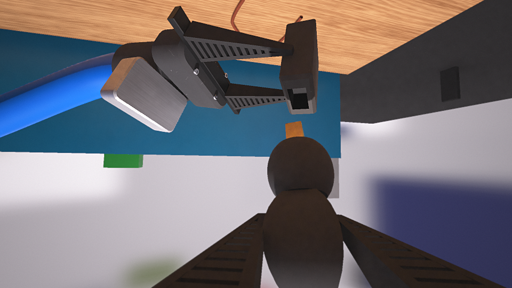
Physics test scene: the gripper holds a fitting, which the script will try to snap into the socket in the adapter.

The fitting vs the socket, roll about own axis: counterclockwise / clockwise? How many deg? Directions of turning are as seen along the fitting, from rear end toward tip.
1° counterclockwise
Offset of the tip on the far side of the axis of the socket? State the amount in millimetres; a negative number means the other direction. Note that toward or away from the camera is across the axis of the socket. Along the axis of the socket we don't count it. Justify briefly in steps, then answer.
Tip at (295, 131), socket at (298, 99)
Gap along the axis ≈ 27.1 mm
Pushed straight in, it lands at (298, 97)
Its miss has a component of 2.5 px toward the camera
Scale that way ≈ 0.89 px/mm
Offset = 2.5 / 0.89 = 2.8 mm
So: -2.8
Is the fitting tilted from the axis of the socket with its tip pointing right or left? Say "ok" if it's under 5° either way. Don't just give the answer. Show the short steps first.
Tip at (295, 131)
50 mm back along its center line: (303, 212)
If it were straight, that would be at (288, 214)
The difference has a component of 14.3 px right
At about 2.0 px/mm, that's 14.3 / 2.0 = 7.2 mm
Its rear end leans asin(7.2 / 50) = 8° that way, so its tip points left
So: Left
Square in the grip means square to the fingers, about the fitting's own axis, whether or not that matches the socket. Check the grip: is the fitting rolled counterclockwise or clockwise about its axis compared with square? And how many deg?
13° counterclockwise
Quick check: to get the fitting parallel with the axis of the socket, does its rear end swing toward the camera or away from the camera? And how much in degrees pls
9° away
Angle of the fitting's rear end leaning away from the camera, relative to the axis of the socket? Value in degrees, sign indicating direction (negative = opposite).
-9
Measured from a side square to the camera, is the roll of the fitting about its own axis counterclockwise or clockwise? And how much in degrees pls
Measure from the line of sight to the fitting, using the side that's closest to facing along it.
6° counterclockwise
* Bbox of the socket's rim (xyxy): [287, 87, 309, 109]
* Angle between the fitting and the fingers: 57°
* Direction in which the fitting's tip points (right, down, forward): [0.05, -0.83, 0.56]
